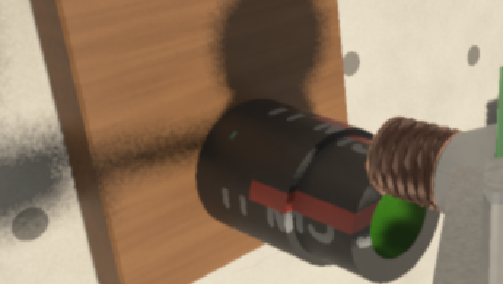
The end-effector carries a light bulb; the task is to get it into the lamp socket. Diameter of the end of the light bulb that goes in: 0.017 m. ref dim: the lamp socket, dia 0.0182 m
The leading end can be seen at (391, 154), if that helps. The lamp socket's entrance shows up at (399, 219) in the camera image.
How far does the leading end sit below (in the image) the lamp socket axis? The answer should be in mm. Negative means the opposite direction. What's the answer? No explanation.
-12
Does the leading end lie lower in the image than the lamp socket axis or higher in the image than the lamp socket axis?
higher
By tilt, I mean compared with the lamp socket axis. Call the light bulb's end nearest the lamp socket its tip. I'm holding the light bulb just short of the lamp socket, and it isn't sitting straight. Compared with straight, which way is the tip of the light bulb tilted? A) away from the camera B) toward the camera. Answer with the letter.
B
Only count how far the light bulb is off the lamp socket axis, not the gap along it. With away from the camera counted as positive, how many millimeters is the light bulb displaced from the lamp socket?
-14 mm
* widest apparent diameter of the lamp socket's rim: 83 px
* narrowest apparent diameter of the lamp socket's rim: 50 px
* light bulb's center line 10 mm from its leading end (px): (430, 165)
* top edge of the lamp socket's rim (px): (414, 181)
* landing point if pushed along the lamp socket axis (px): (382, 151)
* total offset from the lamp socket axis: 18 mm
